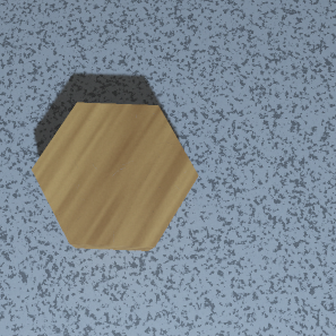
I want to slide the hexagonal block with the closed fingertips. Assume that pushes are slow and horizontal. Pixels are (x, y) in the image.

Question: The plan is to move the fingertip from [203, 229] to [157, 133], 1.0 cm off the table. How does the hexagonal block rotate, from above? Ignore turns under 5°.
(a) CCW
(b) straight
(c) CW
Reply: a
